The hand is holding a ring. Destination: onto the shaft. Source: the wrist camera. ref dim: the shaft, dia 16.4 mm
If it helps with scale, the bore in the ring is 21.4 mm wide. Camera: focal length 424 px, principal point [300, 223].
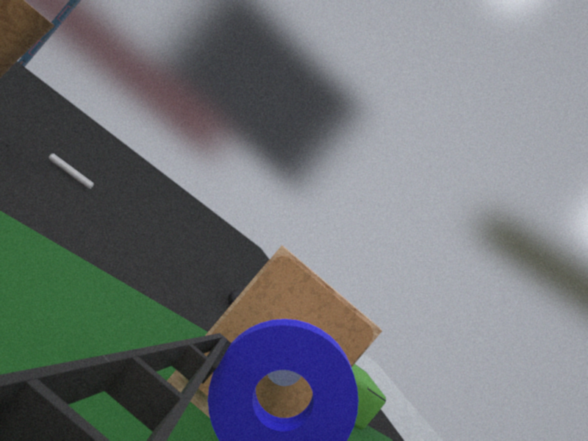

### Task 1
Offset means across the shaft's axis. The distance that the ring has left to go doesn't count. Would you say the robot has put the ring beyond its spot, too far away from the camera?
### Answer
No

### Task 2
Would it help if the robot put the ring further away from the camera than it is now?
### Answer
Yes

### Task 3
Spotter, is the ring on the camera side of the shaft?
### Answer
Yes

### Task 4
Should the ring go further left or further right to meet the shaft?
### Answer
left
